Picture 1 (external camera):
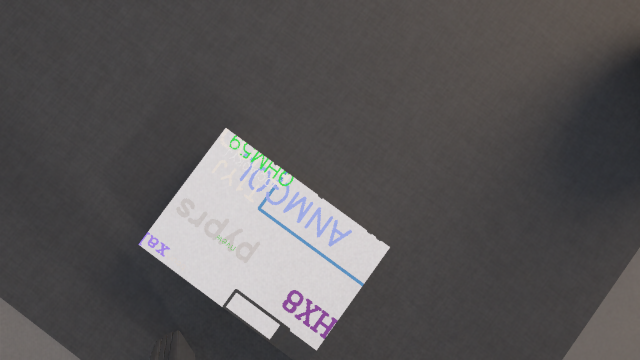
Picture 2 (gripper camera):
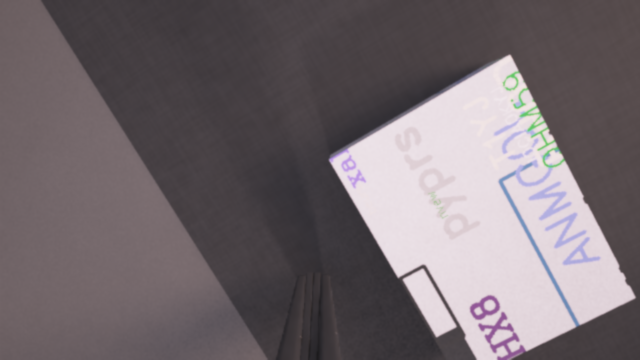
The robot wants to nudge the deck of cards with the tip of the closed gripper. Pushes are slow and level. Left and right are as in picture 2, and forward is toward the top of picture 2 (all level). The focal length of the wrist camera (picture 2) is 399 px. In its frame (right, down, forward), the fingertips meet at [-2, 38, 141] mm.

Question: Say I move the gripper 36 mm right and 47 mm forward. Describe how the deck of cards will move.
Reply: It slides, and turns clockwise by about 35° (seen from above).

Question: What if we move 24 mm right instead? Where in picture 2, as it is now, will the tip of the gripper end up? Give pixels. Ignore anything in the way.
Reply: [383, 287]
